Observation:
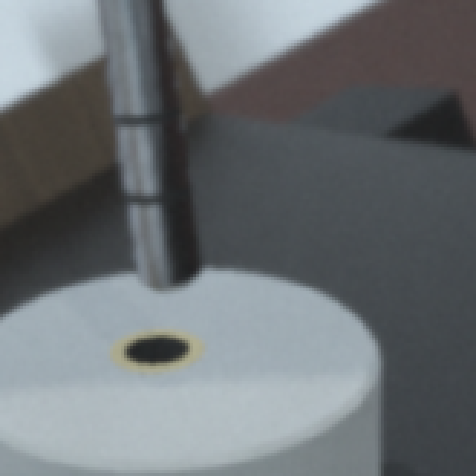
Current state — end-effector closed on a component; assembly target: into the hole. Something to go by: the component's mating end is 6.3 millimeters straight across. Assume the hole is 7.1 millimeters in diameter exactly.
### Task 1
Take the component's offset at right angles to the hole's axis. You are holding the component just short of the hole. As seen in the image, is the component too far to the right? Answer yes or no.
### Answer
Yes
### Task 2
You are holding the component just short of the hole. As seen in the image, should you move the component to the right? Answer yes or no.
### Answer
No
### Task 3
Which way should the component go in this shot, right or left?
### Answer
It should go left.
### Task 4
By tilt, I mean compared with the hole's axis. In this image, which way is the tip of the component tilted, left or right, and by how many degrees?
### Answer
Right, 5 degrees
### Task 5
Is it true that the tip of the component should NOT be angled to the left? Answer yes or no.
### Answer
no
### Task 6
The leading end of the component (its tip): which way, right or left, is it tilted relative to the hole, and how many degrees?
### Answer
Right, 5°
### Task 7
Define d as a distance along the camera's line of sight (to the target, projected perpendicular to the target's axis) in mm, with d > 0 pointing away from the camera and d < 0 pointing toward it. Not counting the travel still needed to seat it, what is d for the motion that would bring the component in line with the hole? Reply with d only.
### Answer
7.0
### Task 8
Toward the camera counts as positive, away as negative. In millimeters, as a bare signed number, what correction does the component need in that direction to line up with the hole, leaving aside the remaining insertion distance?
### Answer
-7.0
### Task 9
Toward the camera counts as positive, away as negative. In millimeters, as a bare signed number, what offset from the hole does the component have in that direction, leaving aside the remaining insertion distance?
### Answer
7.0
